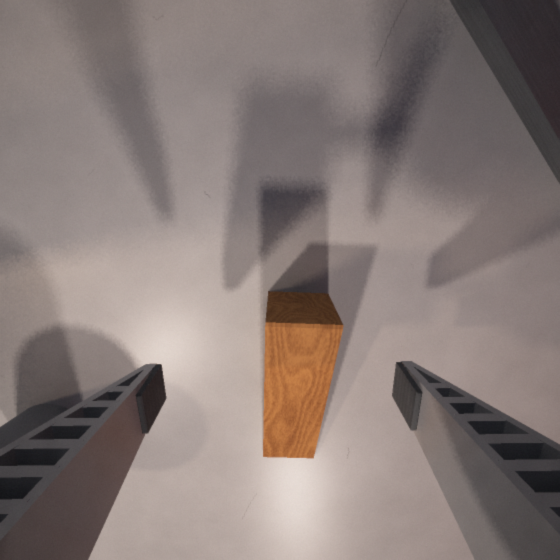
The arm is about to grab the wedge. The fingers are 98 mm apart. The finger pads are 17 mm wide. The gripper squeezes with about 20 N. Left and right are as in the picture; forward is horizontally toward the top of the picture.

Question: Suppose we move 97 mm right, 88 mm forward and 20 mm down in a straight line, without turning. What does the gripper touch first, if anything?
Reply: Nothing
